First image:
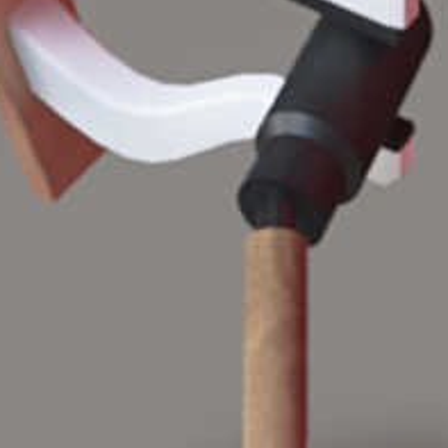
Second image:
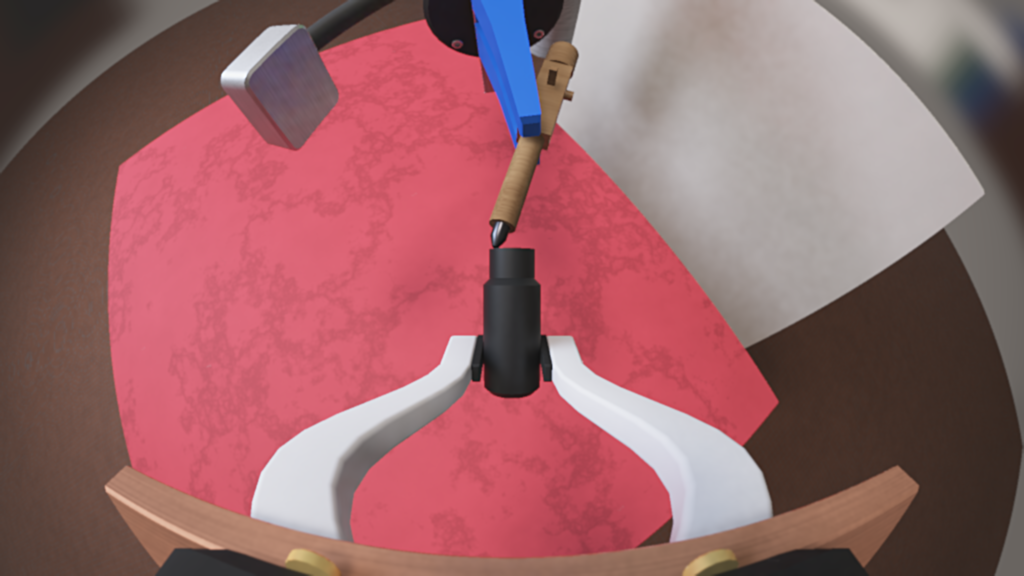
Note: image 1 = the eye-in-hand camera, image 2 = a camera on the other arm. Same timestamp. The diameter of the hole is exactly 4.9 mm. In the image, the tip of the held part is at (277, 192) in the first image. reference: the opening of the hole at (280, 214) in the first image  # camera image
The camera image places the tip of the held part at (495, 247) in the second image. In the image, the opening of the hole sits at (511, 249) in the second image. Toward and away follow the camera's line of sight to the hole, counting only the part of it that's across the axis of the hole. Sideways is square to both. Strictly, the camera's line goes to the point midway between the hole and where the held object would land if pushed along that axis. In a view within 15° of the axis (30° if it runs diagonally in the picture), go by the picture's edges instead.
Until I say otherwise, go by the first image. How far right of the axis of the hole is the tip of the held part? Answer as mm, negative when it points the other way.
-1.5
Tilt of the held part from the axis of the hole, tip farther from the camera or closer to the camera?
Closer
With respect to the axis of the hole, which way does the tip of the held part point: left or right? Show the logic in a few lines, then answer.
Tip at (277, 192)
20 mm back along its center line: (276, 361)
If it were straight, that would be at (205, 328)
The difference has a component of 79.1 px right
At about 9.3 px/mm, that's 79.1 / 9.3 = 8.5 mm
Its tail end leans asin(8.5 / 20) = 25° that way, so its tip points left
Final answer: Left
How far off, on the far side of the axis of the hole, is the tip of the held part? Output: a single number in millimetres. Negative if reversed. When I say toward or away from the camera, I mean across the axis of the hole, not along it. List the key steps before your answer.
The first image: tip at (277, 192), hole at (280, 214)
The second image: tip at (495, 247), hole at (511, 249)
Let g be the gap along the axis, d the offset away from the first image's camera, and s the offset to the right in the first image
s ≈ -1.5 mm
In the first image it looks -1.9 mm out along the axis: 0.8 g + 0.6 d = -1.9
In the second image it looks -4.2 mm across the axis (right is positive): 0.91 d + 0.42 s = -4.2
Solving: g = 0.6 mm, d = -3.9 mm
Final answer: -3.9
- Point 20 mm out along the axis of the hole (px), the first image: (211, 346)
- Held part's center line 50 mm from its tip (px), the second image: (543, 108)
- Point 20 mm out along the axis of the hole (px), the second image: (511, 170)
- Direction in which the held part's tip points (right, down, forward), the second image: [-0.28, 0.91, -0.31]
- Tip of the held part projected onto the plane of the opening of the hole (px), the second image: (495, 249)
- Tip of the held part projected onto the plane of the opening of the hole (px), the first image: (279, 189)
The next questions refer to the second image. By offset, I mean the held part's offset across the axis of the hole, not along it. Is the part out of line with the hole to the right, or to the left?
left
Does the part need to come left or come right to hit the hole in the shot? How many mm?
Right, 4.2 mm
